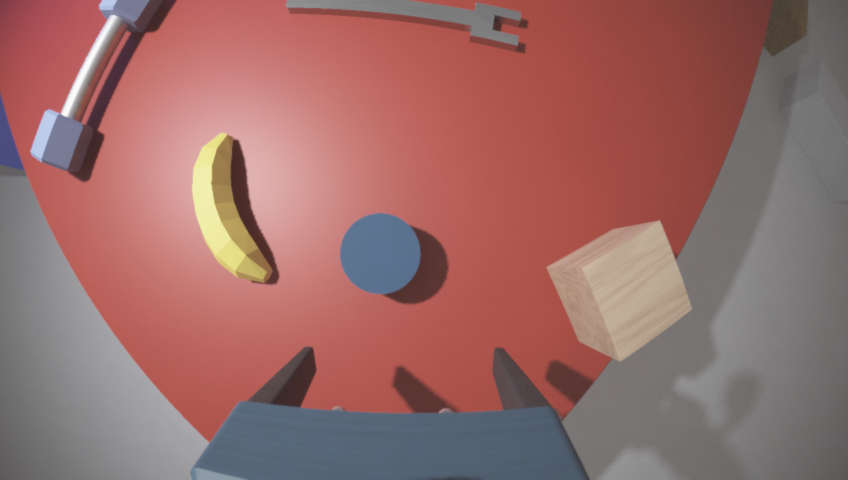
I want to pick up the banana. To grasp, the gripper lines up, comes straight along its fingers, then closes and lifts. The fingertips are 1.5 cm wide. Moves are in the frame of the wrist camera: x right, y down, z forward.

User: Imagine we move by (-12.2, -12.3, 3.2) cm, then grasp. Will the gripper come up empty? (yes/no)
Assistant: yes

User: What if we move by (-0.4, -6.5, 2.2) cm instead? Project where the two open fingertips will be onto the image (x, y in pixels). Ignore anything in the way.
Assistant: (316, 229) and (479, 227)
